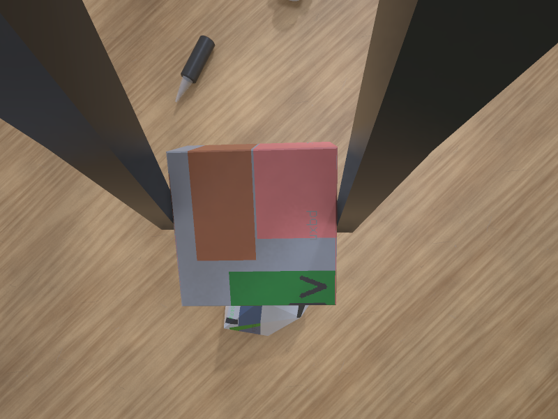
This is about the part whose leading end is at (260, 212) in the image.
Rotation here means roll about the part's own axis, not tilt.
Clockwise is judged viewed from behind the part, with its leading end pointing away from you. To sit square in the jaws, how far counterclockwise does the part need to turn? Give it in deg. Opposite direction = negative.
-2

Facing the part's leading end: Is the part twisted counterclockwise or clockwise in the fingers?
clockwise
